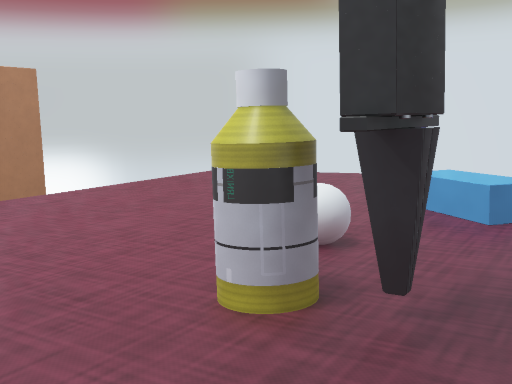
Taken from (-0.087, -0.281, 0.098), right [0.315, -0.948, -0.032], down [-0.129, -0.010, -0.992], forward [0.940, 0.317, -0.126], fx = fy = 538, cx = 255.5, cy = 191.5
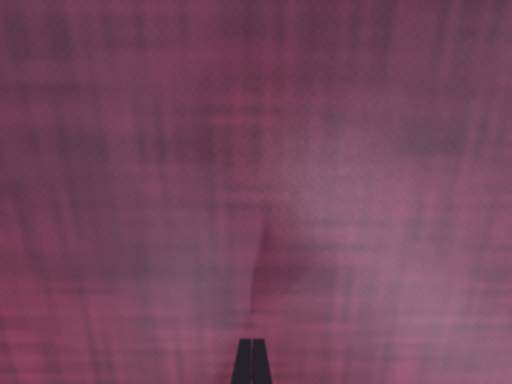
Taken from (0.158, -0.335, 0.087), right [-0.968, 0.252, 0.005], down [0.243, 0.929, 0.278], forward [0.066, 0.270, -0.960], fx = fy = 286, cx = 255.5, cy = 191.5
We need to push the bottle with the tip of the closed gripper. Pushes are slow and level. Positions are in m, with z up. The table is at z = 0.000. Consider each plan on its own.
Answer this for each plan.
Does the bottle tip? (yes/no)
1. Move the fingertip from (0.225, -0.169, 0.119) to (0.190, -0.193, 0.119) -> yes
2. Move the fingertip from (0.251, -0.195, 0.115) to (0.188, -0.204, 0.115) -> yes
